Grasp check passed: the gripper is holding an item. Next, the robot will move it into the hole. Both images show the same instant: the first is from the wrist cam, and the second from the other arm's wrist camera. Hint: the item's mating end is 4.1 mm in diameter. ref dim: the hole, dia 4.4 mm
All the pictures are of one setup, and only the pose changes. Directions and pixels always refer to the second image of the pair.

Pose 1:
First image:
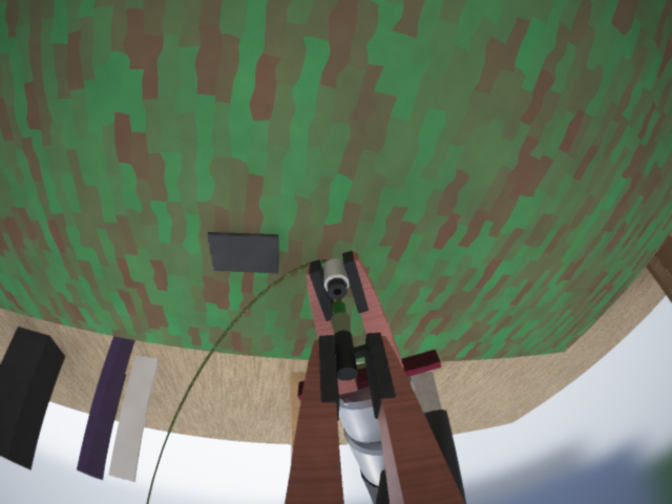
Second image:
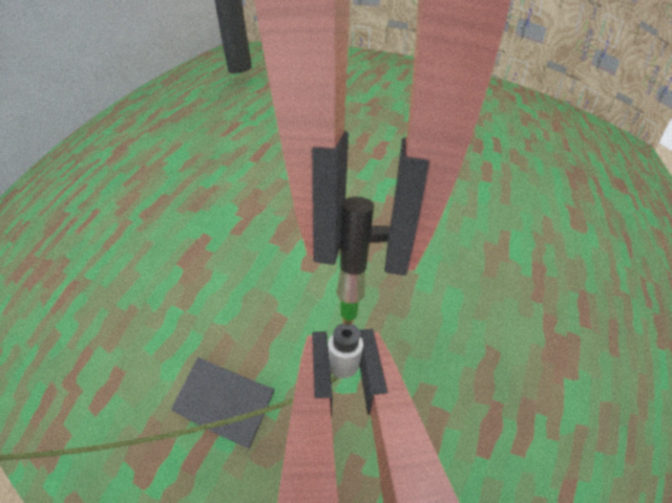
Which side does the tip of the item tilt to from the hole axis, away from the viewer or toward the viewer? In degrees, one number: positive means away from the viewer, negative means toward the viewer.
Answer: 0
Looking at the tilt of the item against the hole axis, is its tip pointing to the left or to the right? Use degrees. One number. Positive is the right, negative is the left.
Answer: 0

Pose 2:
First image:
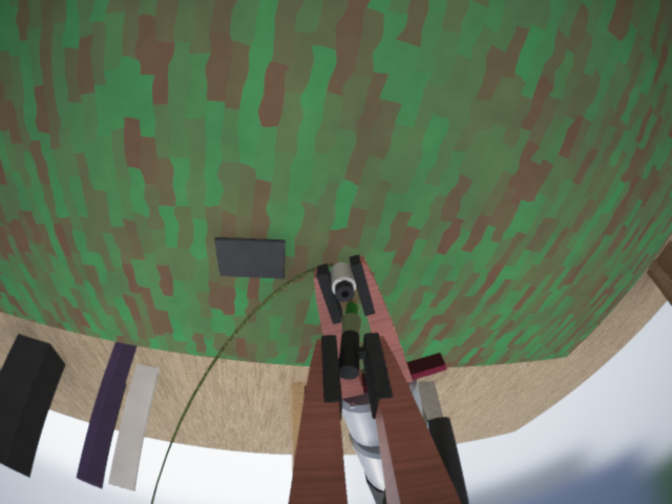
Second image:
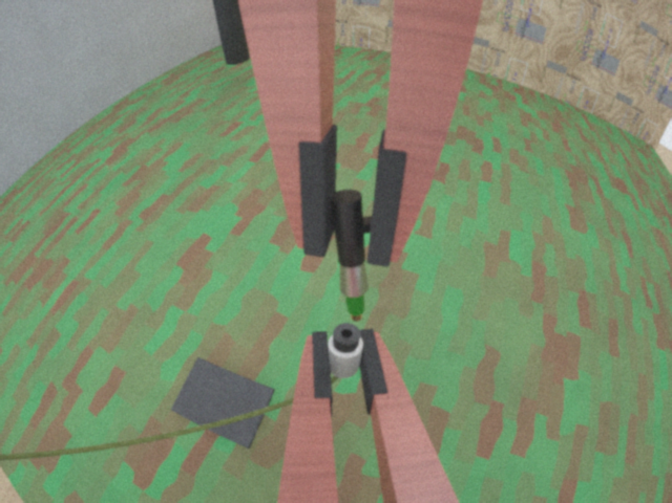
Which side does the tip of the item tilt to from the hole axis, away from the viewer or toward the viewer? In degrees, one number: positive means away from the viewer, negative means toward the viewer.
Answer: -1
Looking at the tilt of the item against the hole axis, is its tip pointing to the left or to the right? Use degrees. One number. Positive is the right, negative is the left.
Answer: 8

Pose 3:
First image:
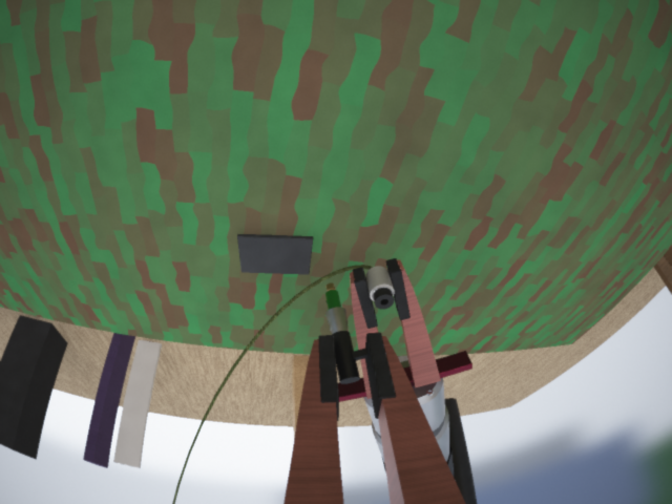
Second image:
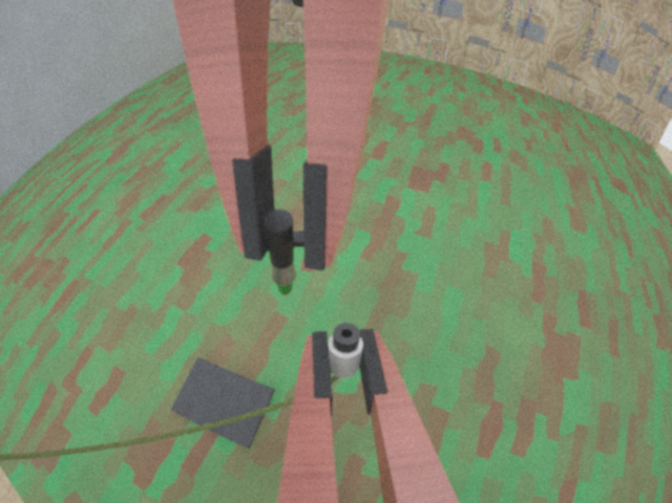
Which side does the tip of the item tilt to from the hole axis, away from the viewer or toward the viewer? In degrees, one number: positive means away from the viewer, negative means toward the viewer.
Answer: 19
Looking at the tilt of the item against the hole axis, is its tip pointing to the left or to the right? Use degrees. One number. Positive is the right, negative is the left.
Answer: -2

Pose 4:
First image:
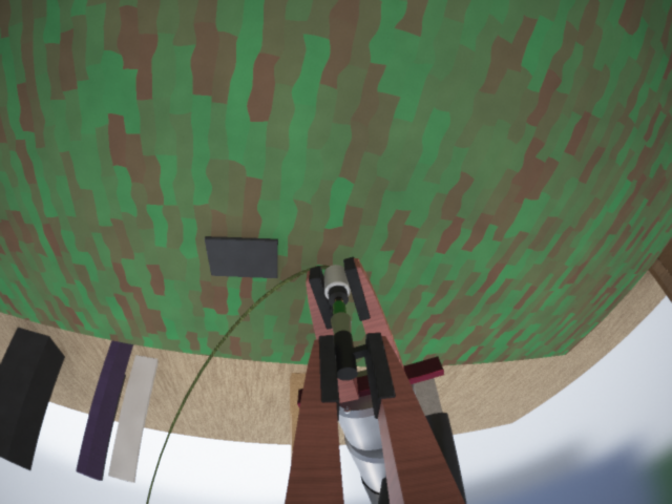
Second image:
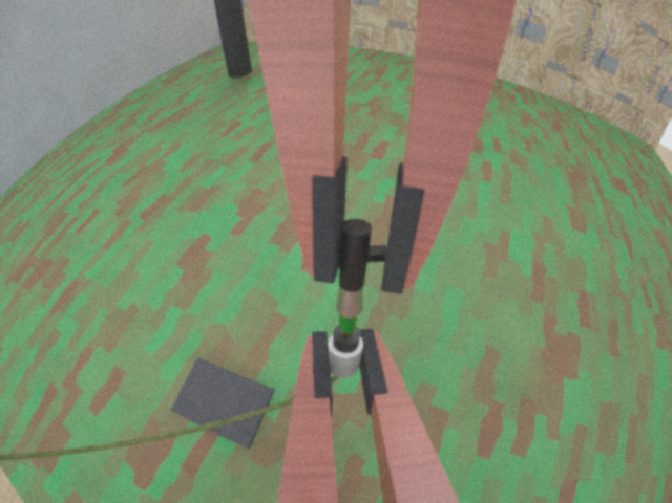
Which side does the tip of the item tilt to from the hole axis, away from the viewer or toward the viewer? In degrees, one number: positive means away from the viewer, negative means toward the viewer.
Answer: 0
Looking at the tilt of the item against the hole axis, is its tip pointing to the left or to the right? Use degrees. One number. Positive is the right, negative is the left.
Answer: 0

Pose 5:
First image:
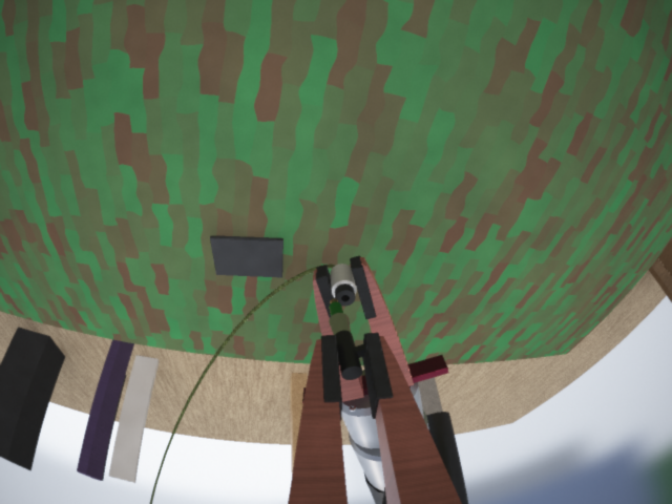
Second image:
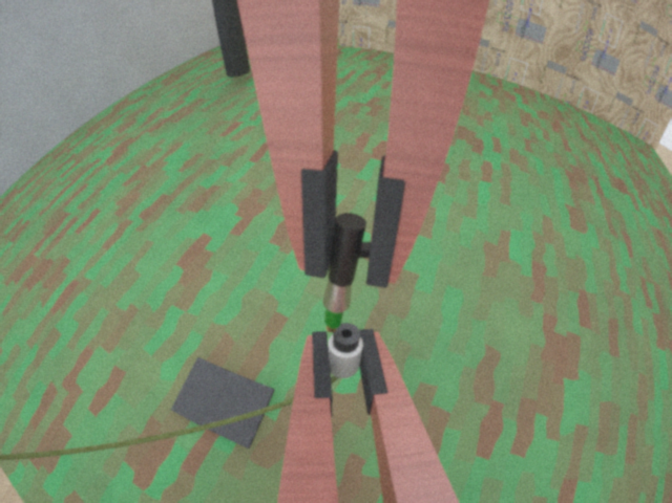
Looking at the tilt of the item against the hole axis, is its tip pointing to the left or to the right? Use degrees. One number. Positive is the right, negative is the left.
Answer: -5

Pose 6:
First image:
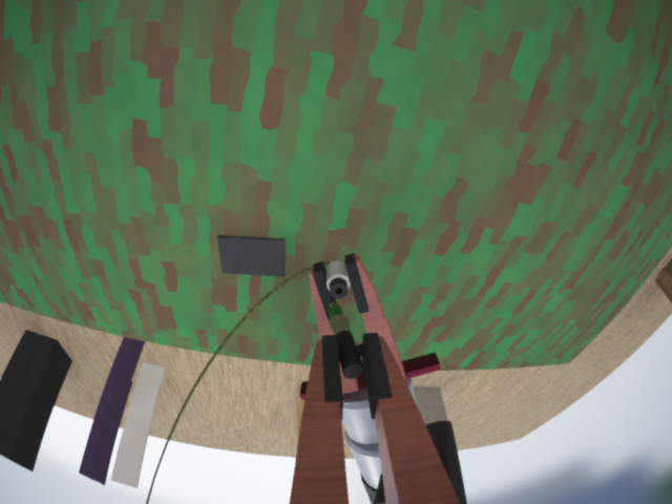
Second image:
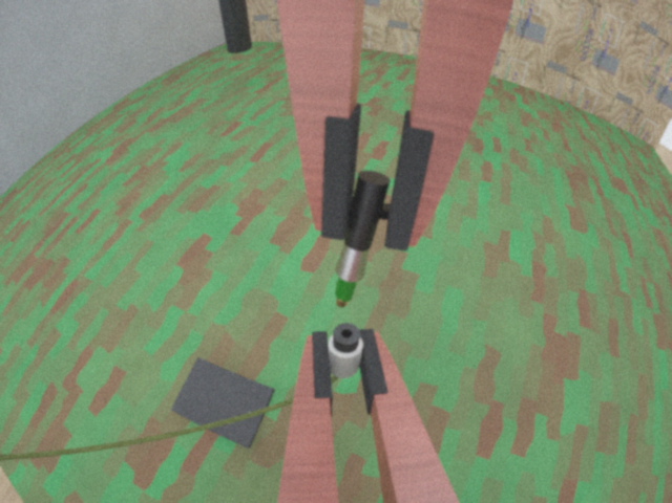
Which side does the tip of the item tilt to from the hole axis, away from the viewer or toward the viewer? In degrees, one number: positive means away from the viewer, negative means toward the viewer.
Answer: -1
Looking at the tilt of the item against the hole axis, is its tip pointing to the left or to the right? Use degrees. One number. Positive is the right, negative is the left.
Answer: -8
